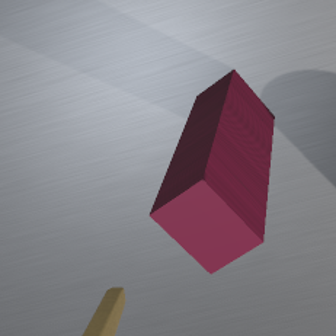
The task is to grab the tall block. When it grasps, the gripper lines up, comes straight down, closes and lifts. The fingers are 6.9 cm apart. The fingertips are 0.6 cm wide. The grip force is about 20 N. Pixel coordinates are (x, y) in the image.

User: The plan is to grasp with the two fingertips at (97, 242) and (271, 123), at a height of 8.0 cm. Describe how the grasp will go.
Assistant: It's held firmly, and lifts cleanly.
